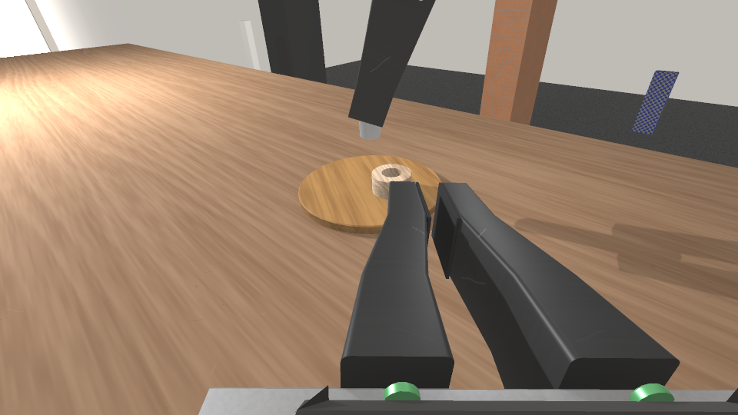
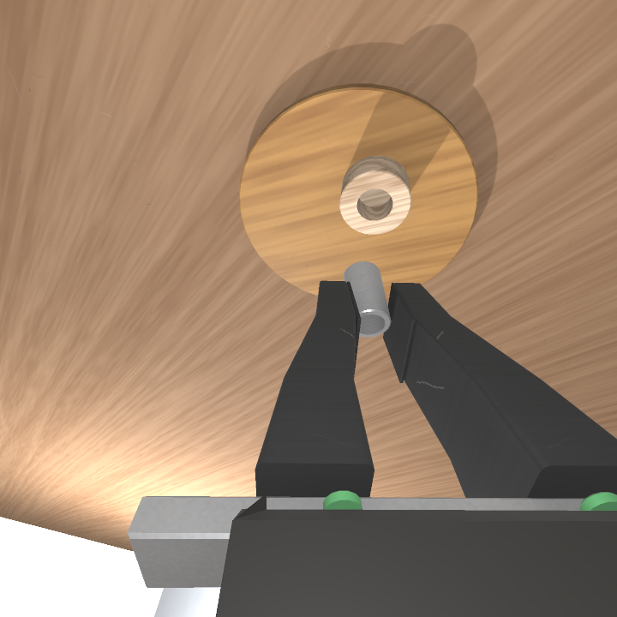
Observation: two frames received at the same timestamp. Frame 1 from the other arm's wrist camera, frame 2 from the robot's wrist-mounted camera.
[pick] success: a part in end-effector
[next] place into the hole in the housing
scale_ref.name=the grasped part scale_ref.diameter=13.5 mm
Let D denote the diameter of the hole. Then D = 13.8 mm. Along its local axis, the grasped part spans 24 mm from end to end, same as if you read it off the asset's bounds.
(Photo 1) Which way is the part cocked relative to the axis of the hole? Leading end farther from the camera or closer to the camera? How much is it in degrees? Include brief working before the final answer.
If it were straight, the part would be seen about 69° from end-on
It's seen about 61° from end-on
Its tail end leans 69 - 61 = 8° closer to the camera, so its leading end points farther from the camera
Answer: farther, 8°
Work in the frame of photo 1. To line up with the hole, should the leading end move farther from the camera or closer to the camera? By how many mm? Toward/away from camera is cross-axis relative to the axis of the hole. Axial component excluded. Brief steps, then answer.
Photo 1: leading end at (370, 134), hole at (391, 172)
Photo 2: leading end at (361, 275), hole at (374, 205)
Let g be the gap along the axis, d the offset away from photo 1's camera, and s the offset to the right in photo 1
s ≈ -13.7 mm
In photo 1 it looks 24.6 mm out along the axis: 0.89 g + 0.45 d + 0.01 s = 24.6
In photo 2 it looks -4.5 mm across the axis (right is positive): -1.0 d + 0.09 s = -4.5
Solving: g = 26.1 mm, d = 3.3 mm
Answer: closer, 3.3 mm
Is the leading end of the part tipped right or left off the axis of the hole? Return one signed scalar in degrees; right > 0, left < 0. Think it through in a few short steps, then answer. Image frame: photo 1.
Leading end at (370, 134)
10 mm back along its center line: (369, 120)
If it were straight, that would be at (369, 119)
The difference has a component of 0.1 px left
At about 1.58 px/mm, that's 0.1 / 1.58 = 0.1 mm
Its tail end leans asin(0.1 / 10) = 1° that way, so its leading end points right
Answer: 1
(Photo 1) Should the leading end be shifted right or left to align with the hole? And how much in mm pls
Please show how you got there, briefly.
Leading end at (370, 134), hole at (391, 172)
Gap along the axis ≈ 26.2 mm
Pushed straight in, it lands at (371, 170)
Its miss has a component of 20.0 px left
Scale that way ≈ 1.46 px/mm
Offset = 20.0 / 1.46 = 13.7 mm
Answer: right, 13.7 mm
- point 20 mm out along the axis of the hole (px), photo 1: (391, 144)
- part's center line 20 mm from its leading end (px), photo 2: (368, 316)
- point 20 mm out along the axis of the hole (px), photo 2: (374, 234)
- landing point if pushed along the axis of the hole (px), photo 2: (363, 234)
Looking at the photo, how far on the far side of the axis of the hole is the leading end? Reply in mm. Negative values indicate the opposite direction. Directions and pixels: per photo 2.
13.5
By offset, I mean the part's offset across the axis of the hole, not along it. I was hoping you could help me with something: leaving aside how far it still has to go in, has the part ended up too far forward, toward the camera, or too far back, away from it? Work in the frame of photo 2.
back
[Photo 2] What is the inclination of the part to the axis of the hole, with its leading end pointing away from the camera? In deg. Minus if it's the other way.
-1
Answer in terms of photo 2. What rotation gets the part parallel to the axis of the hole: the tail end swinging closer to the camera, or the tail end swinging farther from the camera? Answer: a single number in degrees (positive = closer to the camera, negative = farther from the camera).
1
